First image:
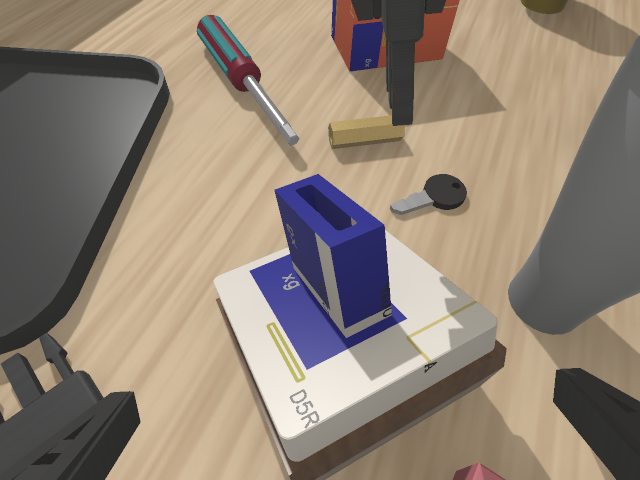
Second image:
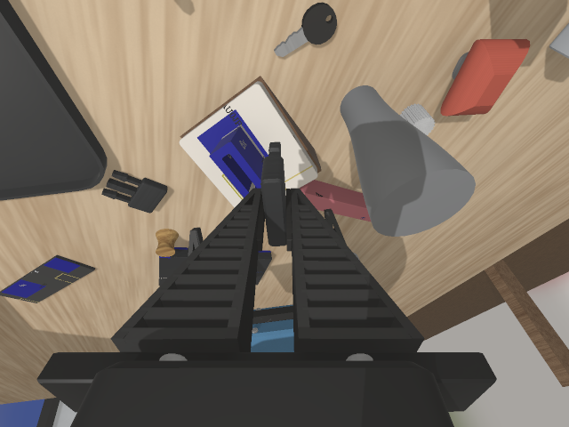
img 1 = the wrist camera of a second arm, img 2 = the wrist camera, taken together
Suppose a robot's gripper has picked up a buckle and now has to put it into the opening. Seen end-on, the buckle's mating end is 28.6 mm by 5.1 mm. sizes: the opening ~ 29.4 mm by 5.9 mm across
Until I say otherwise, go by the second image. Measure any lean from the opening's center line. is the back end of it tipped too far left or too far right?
right
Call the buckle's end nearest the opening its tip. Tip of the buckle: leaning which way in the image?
Left
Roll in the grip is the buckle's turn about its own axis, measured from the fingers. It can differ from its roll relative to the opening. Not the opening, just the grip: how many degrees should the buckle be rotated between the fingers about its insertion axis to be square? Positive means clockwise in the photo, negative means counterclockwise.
4°
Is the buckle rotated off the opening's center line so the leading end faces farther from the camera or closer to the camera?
closer
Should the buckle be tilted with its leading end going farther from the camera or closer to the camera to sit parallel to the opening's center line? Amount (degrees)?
4 degrees farther
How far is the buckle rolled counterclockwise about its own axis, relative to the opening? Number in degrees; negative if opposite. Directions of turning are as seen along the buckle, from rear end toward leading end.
-30
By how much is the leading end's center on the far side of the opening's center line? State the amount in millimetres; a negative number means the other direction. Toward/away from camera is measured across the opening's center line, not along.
-21.9
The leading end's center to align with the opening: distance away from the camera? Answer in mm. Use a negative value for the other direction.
21.9
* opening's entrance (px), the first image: (323,205)
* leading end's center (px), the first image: (398,104)
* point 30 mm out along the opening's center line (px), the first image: (304,101)
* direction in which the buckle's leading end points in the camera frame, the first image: [0.12, 0.75, 0.65]
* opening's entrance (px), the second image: (241,176)
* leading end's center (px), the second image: (277,166)
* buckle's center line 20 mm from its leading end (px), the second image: (276,189)
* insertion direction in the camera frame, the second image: [0.05, -0.54, 0.84]
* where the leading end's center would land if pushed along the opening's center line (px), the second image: (279,151)
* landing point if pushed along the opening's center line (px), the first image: (401,174)
